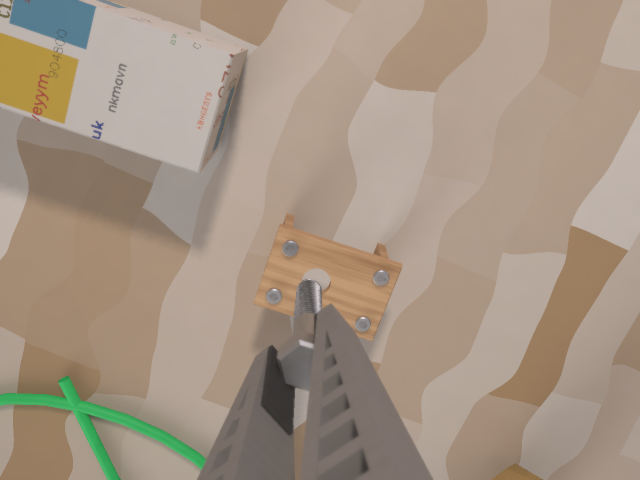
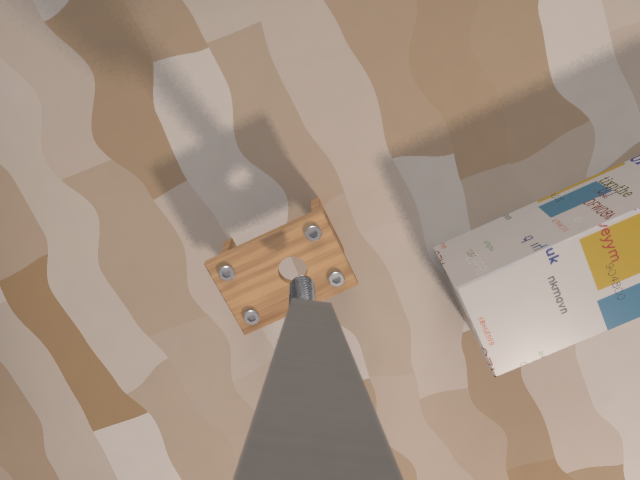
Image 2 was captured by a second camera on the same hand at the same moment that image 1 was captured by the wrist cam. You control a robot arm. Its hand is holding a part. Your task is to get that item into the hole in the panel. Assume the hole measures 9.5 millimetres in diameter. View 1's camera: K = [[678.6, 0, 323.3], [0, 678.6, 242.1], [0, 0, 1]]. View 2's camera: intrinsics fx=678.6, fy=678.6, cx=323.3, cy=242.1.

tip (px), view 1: (309, 290)
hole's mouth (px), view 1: (316, 282)
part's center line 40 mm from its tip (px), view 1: (306, 350)
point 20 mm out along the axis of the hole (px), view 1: (315, 306)
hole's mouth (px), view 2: (292, 270)
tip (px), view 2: (302, 286)
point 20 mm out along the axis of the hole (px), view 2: (291, 295)
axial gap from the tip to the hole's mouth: 12.8 mm
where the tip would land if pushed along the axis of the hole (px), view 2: (302, 271)
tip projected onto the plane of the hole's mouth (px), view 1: (310, 275)
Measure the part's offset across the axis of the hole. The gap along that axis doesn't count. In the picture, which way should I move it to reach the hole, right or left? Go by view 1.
right
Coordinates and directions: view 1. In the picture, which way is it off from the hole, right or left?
left
